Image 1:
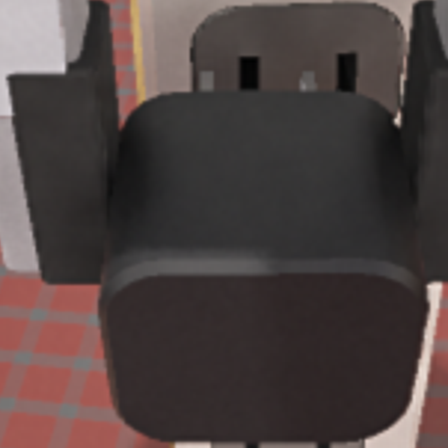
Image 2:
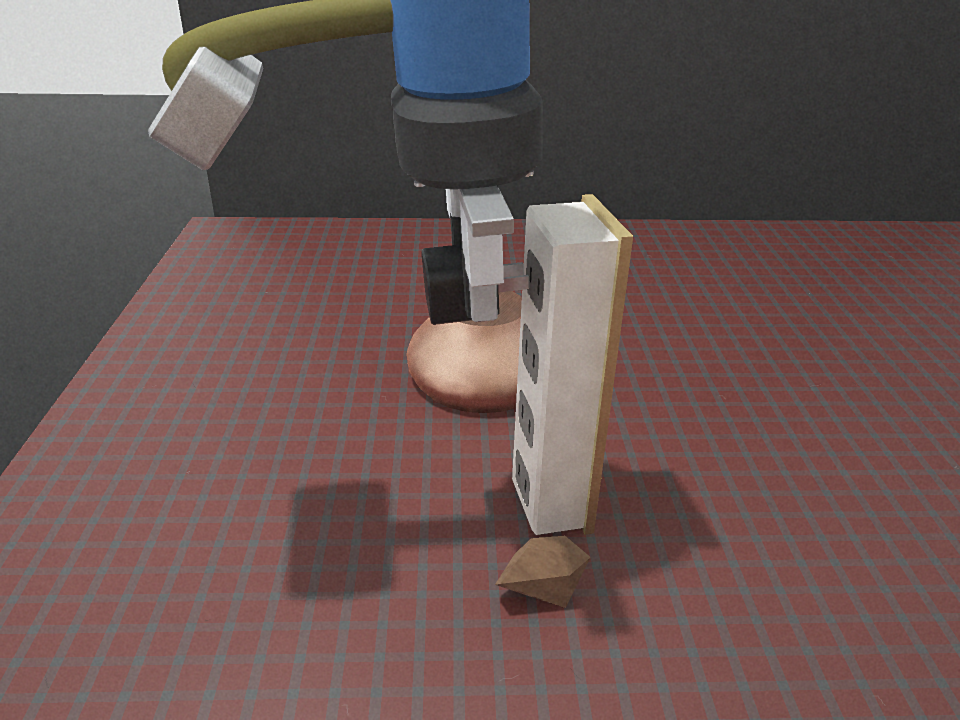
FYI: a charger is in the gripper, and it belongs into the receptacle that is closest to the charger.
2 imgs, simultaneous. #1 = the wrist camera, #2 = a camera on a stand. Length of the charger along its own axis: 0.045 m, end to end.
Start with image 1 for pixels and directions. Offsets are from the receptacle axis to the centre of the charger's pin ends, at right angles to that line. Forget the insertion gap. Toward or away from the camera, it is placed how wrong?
Too much toward the camera
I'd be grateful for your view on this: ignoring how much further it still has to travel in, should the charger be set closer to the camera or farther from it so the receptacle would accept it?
farther
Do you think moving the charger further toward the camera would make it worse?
Yes
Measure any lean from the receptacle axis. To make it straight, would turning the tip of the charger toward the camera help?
No
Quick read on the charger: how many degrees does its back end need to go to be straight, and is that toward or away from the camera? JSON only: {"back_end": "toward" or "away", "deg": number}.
{"back_end": "toward", "deg": 3}
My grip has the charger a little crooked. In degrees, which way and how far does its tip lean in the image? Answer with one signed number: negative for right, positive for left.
-4°
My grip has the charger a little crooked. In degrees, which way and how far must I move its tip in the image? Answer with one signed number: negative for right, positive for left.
4°
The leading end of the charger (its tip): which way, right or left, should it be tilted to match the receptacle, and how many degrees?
Left, 4°
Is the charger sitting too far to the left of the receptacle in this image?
Yes
